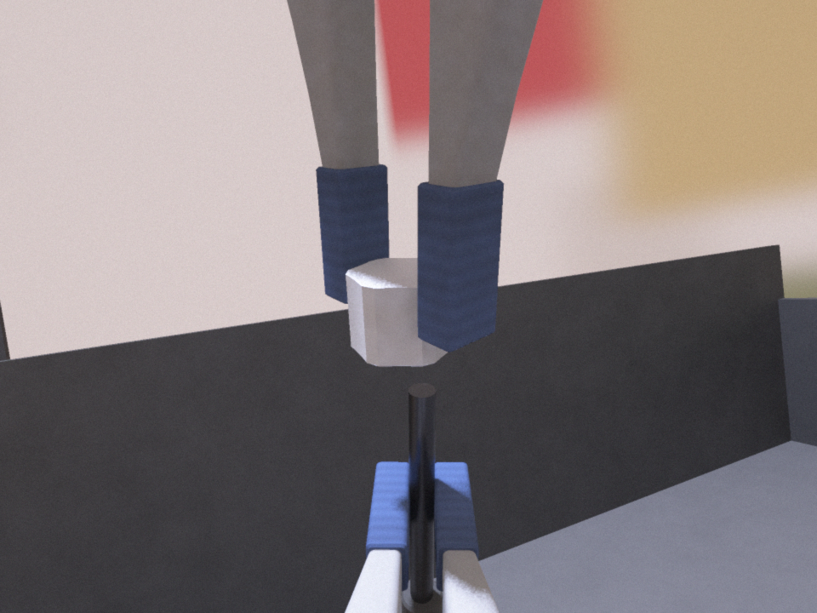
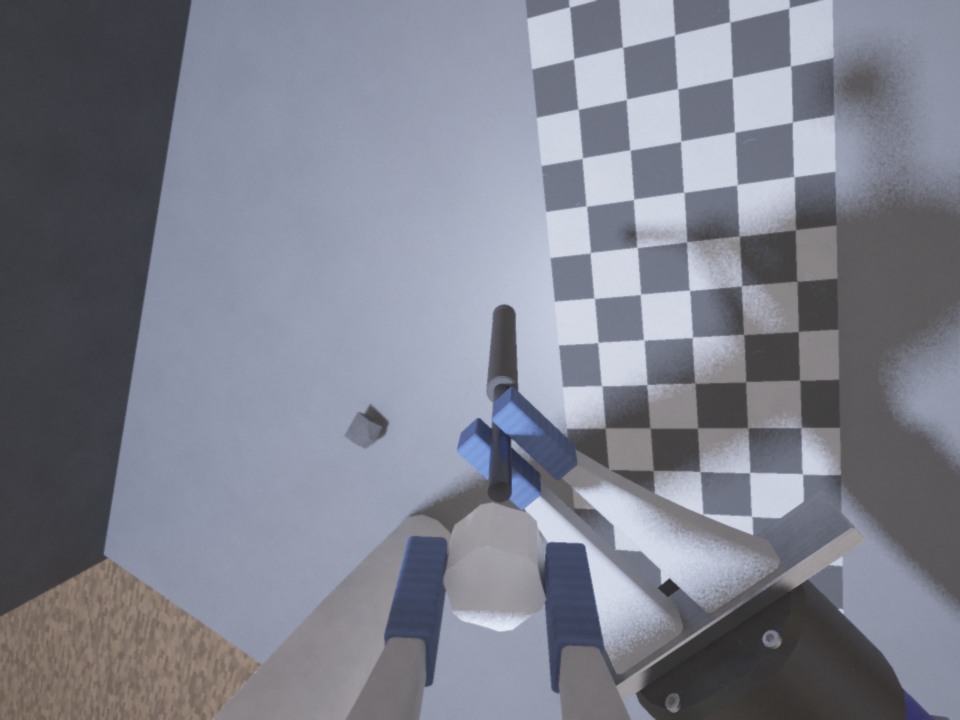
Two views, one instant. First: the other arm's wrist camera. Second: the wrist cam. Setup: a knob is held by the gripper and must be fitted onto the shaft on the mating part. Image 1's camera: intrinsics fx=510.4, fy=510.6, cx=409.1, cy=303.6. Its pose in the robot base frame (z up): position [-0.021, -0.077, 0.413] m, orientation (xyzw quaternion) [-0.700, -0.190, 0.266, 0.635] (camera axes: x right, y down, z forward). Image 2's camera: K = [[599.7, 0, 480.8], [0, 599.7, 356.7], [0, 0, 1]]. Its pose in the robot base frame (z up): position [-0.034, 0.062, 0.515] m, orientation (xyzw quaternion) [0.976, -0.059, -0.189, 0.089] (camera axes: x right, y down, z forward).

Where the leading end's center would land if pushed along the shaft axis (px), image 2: (498, 509)
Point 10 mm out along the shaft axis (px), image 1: (422, 348)
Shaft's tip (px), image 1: (422, 390)

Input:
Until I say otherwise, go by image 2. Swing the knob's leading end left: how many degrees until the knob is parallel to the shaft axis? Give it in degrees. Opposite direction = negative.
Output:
2

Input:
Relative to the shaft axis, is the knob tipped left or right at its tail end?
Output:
Left

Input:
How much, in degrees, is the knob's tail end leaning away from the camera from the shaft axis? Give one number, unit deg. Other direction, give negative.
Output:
0
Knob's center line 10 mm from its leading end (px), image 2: (495, 572)
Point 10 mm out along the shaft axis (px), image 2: (499, 516)
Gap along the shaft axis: 12.4 mm
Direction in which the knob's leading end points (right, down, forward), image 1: [0.03, 0.94, 0.35]

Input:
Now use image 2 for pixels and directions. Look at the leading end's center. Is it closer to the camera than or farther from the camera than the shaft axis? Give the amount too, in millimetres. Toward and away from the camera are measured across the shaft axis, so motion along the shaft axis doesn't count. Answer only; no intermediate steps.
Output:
4.9 mm farther

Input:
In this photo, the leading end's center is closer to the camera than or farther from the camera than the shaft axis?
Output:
Farther
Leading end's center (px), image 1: (404, 344)
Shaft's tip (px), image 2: (499, 491)
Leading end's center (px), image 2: (497, 541)
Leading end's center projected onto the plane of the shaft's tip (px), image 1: (404, 398)
